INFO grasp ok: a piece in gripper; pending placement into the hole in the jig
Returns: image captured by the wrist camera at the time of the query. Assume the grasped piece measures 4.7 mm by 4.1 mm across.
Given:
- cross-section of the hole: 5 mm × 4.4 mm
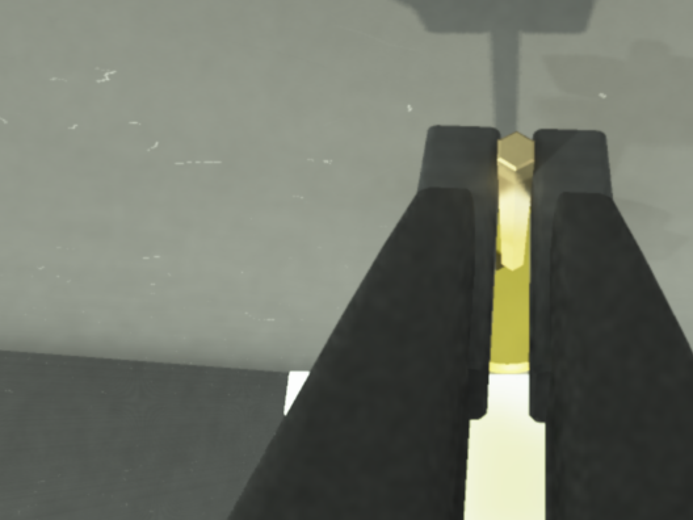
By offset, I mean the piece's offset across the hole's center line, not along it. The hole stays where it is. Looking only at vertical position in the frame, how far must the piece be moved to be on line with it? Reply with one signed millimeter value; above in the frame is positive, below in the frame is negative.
+4 mm
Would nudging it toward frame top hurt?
No
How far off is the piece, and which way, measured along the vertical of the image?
4 mm toward the bottom
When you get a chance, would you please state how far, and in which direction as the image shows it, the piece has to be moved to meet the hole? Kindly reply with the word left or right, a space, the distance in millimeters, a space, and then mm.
left 3 mm
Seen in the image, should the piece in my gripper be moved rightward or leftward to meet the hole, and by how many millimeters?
Leftward, 3 mm
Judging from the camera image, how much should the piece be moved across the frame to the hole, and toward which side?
3 mm toward the left
